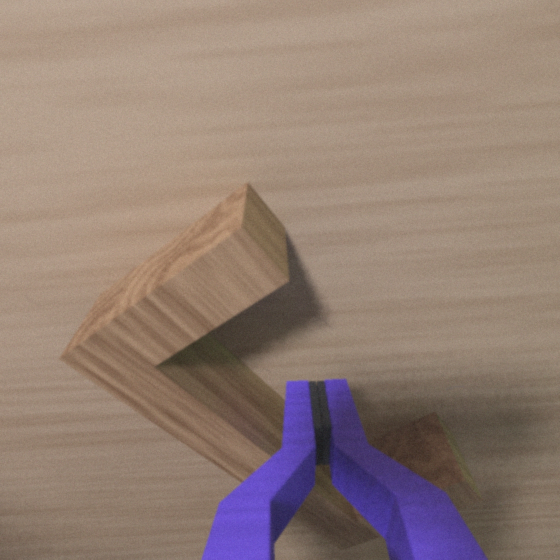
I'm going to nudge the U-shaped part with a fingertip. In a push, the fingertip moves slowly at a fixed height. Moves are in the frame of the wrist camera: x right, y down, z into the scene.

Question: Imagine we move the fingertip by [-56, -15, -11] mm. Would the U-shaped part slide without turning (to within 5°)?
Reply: No
